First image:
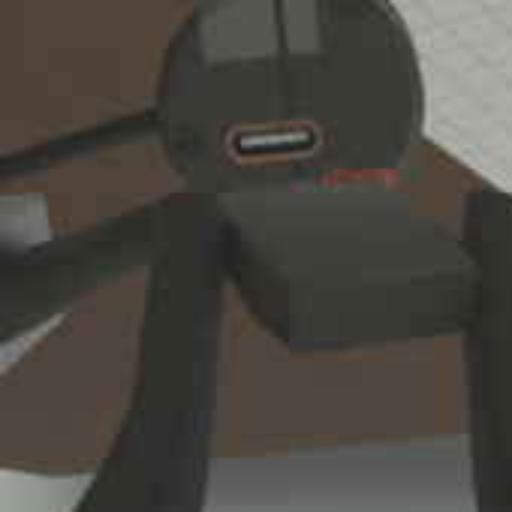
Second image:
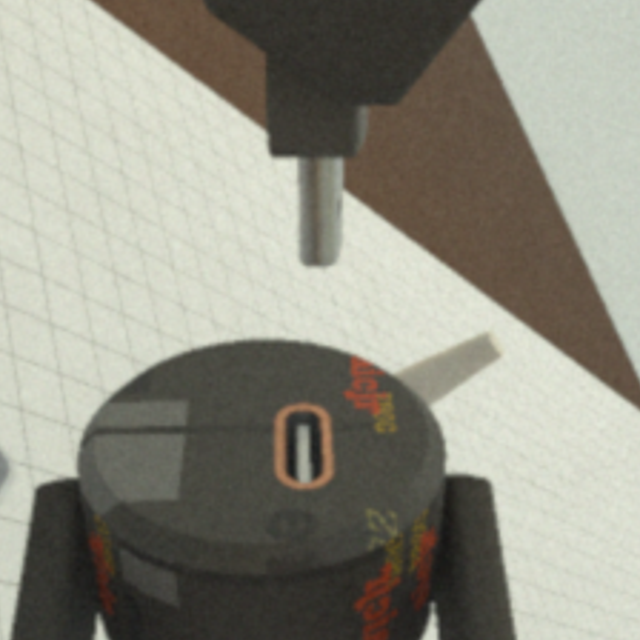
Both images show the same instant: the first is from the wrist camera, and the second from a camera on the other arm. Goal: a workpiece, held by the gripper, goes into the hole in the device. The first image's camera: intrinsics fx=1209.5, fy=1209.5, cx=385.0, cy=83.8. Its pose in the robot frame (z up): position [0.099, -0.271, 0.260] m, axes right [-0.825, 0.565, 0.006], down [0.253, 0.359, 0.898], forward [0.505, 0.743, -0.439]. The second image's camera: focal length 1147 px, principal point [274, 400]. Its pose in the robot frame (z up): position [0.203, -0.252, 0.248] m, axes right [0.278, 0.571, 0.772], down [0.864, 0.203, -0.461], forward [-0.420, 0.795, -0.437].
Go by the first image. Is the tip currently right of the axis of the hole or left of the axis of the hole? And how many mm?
Right, 1.5 mm
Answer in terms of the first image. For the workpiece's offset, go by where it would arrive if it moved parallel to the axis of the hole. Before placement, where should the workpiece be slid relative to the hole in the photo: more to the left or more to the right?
It should be slid more to the left.
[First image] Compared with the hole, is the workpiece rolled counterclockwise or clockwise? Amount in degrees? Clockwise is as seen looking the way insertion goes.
Clockwise, 6 deg
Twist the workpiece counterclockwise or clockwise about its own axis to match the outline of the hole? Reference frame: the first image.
Counterclockwise
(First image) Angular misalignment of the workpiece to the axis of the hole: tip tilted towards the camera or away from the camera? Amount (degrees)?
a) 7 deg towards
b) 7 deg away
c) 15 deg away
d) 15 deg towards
b
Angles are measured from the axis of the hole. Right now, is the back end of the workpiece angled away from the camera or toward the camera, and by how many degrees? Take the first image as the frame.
Toward the camera, 7 degrees
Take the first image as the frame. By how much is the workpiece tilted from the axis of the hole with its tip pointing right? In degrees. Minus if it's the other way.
-17
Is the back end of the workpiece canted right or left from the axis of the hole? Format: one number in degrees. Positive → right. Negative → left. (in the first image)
17
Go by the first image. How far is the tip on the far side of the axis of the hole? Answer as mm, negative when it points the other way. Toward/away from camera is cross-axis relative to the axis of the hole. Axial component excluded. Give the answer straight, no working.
0.8
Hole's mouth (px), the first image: [274, 141]
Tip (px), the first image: [276, 195]
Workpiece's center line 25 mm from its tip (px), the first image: [365, 285]
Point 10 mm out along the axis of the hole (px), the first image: [266, 168]
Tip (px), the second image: [321, 256]
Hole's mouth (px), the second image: [303, 445]
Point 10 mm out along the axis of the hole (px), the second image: [303, 328]
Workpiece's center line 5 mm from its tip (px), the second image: [321, 179]
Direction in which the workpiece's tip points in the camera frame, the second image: [0.01, 0.95, 0.30]
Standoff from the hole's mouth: 14.9 mm
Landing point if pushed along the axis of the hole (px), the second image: [320, 435]
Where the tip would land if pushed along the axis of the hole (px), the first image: [286, 151]
